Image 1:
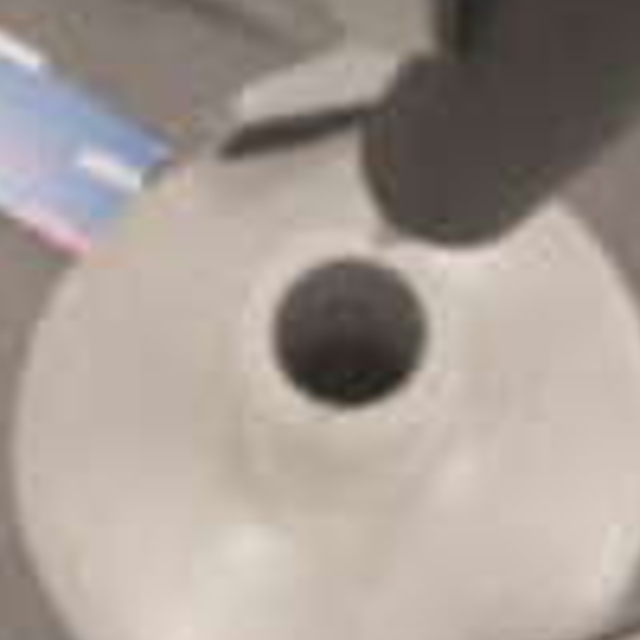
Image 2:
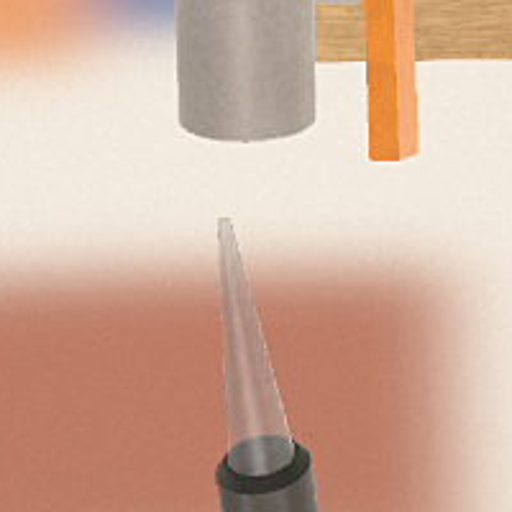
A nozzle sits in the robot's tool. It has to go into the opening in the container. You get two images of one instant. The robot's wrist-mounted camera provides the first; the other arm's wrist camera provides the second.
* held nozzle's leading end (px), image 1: (381, 239)
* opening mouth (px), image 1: (349, 331)
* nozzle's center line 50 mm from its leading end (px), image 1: (543, 54)
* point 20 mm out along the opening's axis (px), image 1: (353, 254)
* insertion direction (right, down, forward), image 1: [-0.13, 0.33, 0.94]
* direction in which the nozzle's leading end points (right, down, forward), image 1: [-0.25, 0.23, 0.94]
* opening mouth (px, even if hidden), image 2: (247, 121)
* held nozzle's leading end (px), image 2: (223, 219)
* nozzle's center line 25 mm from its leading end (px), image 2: (260, 449)
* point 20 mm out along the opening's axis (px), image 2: (251, 297)
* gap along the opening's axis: 10 mm
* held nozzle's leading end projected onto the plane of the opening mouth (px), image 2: (221, 130)
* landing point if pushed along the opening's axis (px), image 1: (378, 277)
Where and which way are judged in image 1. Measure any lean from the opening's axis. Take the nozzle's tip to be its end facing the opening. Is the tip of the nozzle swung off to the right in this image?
No.
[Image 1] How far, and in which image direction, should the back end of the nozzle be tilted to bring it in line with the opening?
7° to the left
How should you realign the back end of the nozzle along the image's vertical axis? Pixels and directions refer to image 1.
Tilt it up
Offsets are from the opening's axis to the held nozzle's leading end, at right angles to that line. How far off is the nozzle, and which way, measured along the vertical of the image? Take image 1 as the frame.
4 mm toward the top
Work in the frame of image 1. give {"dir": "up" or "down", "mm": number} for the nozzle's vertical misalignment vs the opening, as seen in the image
{"dir": "up", "mm": 4}
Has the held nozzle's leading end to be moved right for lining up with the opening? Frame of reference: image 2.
yes
